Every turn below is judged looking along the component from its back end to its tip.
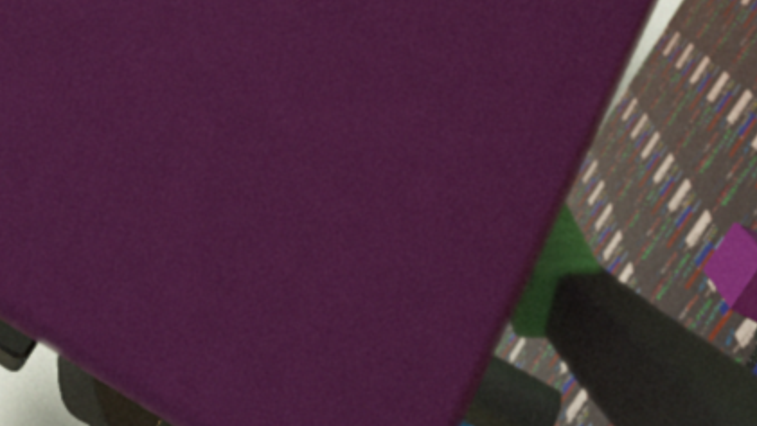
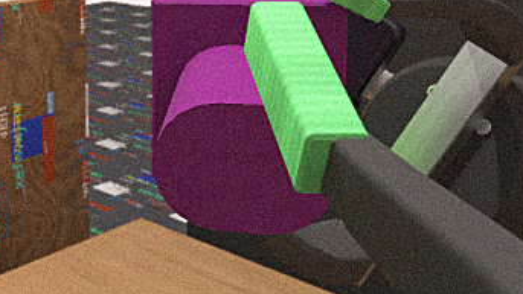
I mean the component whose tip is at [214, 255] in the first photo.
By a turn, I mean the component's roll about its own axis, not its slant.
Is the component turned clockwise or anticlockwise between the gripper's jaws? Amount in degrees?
Clockwise, 30°
